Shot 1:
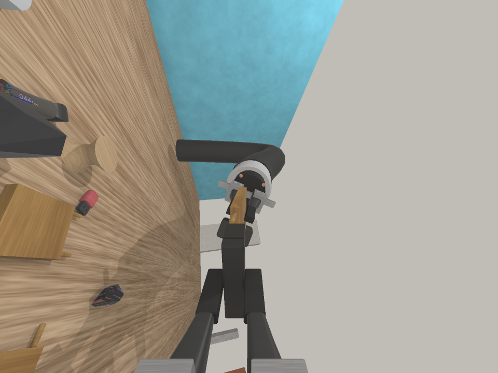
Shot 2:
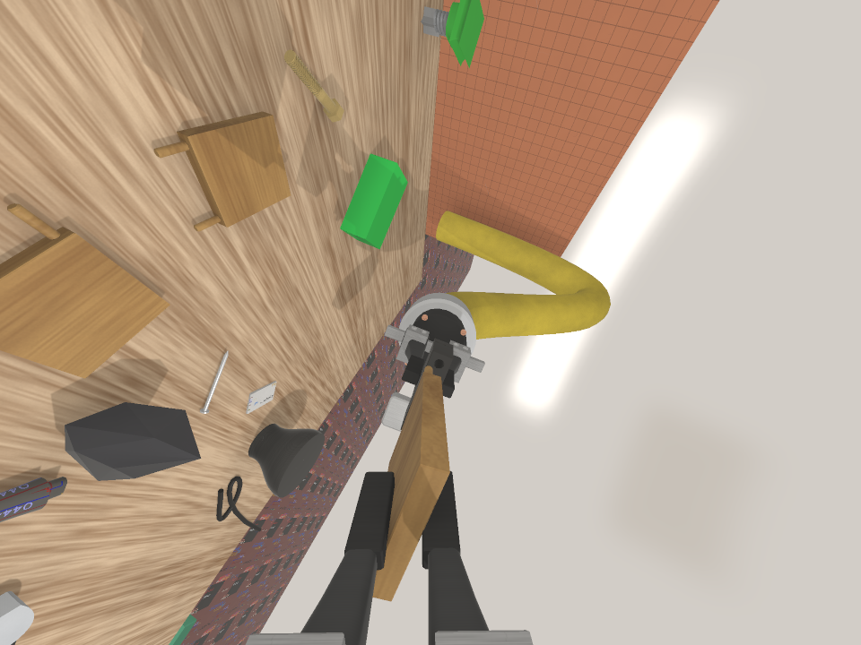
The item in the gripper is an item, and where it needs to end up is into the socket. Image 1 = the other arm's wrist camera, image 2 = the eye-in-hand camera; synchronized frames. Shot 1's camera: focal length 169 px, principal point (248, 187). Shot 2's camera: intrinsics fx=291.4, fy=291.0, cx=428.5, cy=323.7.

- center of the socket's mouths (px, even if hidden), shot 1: (236, 256)
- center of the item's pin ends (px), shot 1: (231, 245)
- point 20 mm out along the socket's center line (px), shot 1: (238, 239)
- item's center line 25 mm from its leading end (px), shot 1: (236, 228)
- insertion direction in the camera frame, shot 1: [0.00, 0.29, -0.96]
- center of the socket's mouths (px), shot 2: (425, 395)
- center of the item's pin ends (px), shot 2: (415, 403)
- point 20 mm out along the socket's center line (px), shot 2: (422, 415)
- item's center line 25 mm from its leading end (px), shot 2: (413, 434)
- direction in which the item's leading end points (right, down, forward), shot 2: [0.00, -0.28, 0.96]
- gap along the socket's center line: 12.6 mm
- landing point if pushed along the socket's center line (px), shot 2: (418, 392)
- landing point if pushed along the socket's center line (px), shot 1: (229, 257)
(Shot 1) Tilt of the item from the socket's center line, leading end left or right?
left
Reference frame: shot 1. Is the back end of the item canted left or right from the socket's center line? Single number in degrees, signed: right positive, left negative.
5
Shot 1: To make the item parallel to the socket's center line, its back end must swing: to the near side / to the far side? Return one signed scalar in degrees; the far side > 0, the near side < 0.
1
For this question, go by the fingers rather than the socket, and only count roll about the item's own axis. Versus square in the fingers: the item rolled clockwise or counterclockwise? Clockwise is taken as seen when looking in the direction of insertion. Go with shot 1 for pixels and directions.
clockwise
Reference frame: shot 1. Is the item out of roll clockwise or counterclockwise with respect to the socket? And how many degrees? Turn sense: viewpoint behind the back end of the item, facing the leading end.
counterclockwise, 1°
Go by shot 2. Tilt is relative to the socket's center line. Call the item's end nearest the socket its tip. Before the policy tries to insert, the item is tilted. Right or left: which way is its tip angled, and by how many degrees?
Left, 5 degrees
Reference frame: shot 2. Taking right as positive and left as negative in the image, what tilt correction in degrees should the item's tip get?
5°
